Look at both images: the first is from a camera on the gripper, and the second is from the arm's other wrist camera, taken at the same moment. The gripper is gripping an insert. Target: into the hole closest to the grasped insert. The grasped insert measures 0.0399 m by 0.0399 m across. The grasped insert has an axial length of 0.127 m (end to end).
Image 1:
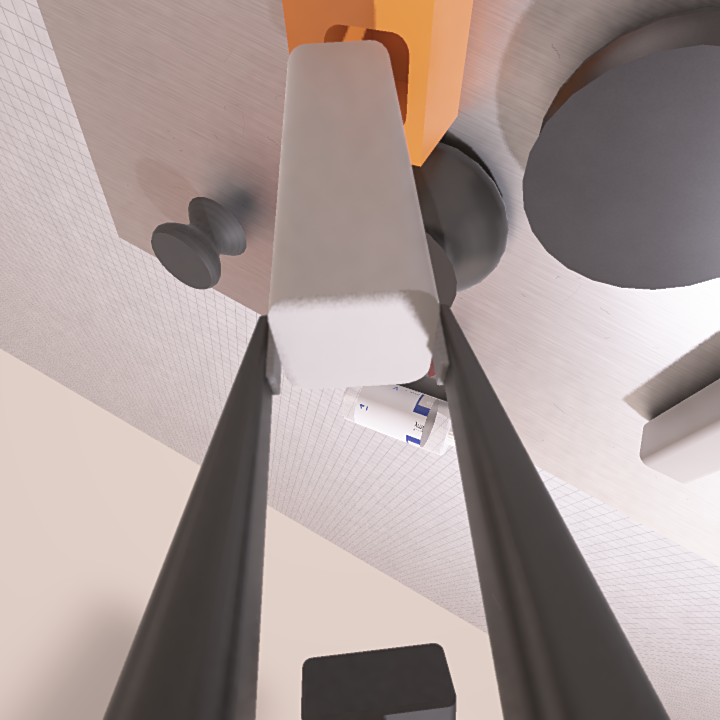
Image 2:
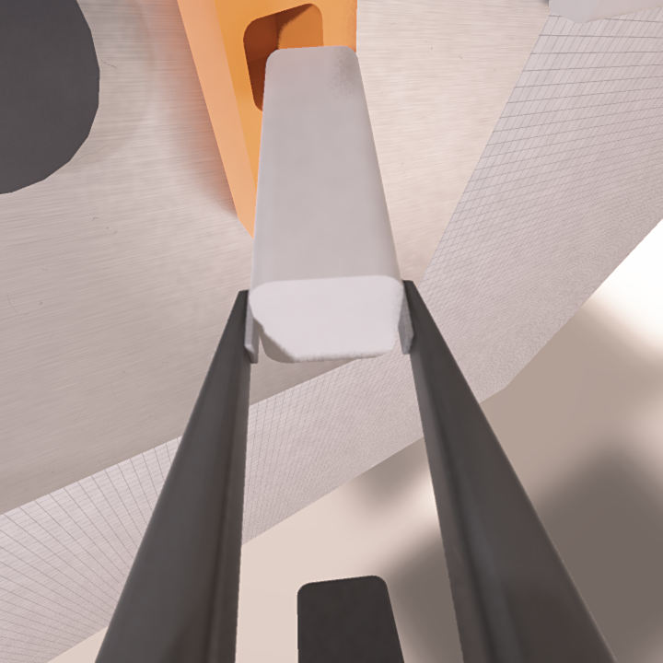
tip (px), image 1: (340,96)
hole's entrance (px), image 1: (366,81)
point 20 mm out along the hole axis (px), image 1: (345,100)
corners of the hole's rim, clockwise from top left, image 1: (322,22), (410,34), (405,134), (330,118)
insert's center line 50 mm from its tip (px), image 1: (345,168)
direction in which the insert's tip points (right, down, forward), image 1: [-0.05, -0.82, 0.57]
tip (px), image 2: (314,96)
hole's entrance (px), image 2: (287,61)
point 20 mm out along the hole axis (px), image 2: (308,79)
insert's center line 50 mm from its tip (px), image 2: (318,162)
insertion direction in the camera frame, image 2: [-0.53, -0.71, 0.47]
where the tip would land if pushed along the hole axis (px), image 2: (285,71)
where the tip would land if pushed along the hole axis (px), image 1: (368,70)
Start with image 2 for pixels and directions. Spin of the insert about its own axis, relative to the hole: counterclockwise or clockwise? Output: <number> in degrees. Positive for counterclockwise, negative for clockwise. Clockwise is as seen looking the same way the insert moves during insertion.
-1
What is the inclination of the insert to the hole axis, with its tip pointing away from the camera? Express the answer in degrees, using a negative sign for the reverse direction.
22
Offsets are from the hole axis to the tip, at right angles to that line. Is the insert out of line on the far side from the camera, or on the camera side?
On the far side from the camera, 2 mm.
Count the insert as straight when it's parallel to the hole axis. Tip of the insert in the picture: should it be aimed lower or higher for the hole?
lower
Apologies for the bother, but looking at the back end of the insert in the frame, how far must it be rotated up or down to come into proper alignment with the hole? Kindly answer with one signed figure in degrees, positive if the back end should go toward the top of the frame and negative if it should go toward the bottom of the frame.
+20°
